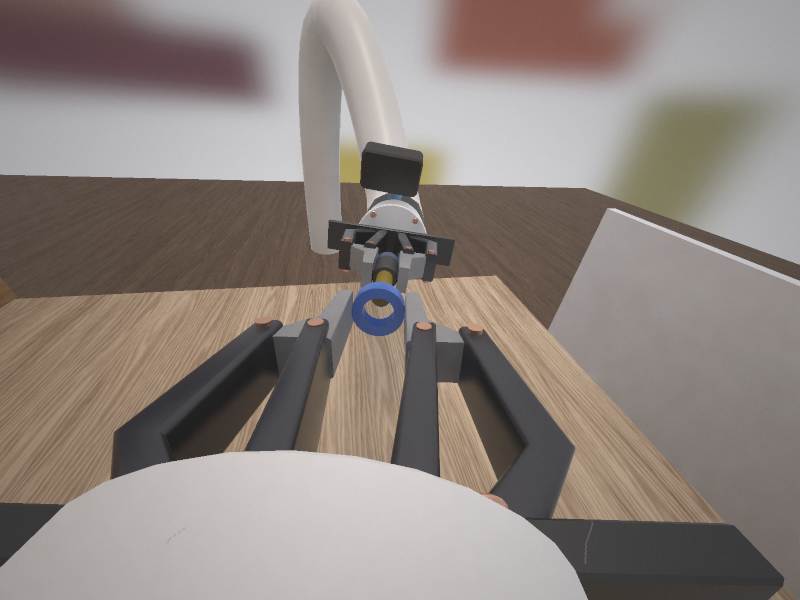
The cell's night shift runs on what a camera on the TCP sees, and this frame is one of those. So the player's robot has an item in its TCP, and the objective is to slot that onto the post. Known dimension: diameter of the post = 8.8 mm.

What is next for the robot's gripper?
It's lined up and straight, so push it straight on.
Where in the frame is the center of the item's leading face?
(379, 305)
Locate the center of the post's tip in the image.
(380, 298)
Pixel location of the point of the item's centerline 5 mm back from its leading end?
(378, 310)
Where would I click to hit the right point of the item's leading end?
(404, 309)
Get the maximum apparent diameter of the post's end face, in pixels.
19 px
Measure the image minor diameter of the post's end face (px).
17 px
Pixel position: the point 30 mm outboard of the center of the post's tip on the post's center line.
(374, 331)
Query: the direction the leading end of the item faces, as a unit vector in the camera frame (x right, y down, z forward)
[0.01, -0.39, 0.92]
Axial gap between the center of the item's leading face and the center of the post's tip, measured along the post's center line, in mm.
7.8 mm
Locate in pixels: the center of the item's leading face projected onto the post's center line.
(379, 305)
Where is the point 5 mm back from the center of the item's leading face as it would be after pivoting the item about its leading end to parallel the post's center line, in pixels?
(378, 310)
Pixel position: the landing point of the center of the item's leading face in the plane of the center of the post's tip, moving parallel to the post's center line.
(380, 298)
